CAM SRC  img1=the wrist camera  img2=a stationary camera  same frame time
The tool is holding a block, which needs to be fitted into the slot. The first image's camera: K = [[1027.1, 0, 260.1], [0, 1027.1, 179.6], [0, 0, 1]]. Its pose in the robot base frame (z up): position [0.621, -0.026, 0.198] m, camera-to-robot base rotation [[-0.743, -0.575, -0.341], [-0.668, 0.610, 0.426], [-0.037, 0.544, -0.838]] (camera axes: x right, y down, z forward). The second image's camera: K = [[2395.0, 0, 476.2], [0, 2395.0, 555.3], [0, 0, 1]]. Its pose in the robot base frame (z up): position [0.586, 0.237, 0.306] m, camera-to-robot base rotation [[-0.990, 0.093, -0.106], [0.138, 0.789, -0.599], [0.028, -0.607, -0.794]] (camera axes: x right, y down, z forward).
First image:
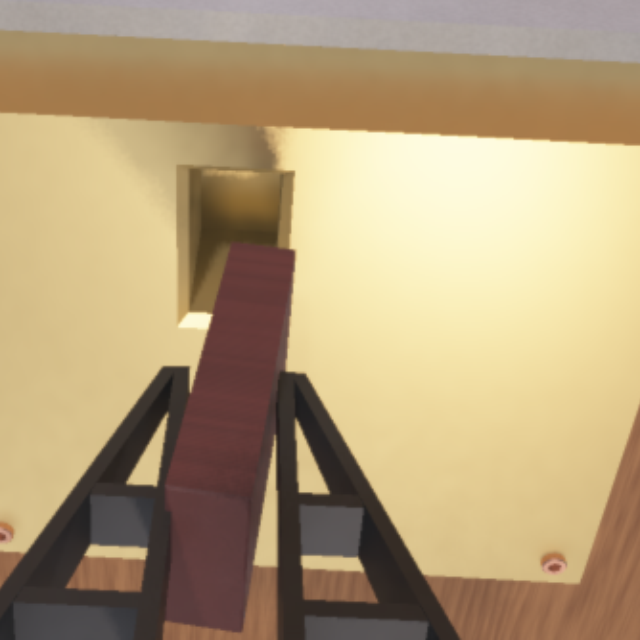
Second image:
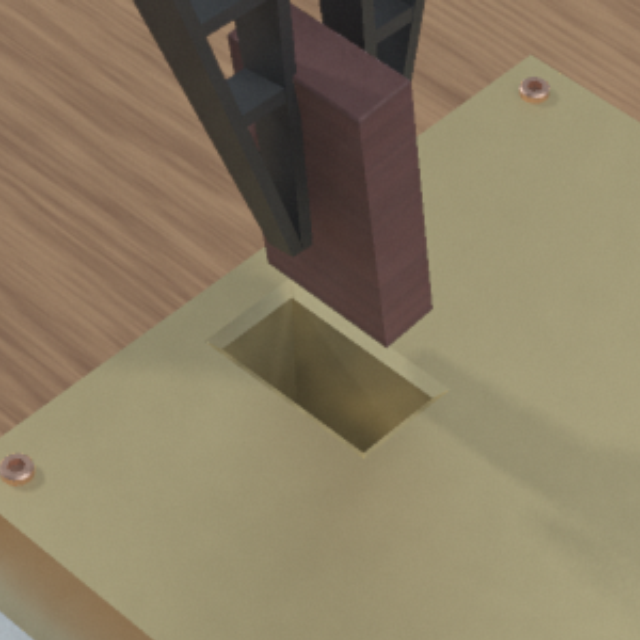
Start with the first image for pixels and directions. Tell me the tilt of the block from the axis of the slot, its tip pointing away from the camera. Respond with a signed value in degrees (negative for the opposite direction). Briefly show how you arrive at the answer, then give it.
If it were straight, the block would be seen about 40° from end-on
It's seen about 40° from end-on
Its rear end leans 40 - 40 = 0°
Final answer: 0
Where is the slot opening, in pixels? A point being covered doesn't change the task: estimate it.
x=232, y=253
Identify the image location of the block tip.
x=260, y=308
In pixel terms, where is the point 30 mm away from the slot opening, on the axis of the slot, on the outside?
x=216, y=418
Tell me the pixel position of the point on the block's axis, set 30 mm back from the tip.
x=219, y=498
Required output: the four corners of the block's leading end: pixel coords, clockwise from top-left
x=231, y=240, x=296, y=248, x=285, y=371, x=226, y=363
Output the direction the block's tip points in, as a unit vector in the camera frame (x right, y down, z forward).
[0.14, -0.53, 0.84]
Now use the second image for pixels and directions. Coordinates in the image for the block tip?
x=349, y=287
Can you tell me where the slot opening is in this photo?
x=326, y=365
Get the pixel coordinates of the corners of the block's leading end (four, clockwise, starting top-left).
x=268, y=264, x=314, y=226, x=433, y=310, x=386, y=350
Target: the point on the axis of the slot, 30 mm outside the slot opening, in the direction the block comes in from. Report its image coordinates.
x=320, y=185
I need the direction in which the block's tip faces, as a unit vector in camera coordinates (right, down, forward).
[0.04, 0.55, 0.83]
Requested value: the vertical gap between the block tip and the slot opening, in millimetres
10.8 mm
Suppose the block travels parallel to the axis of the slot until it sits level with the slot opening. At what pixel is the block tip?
x=351, y=348
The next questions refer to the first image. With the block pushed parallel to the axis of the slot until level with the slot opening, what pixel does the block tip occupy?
x=263, y=256
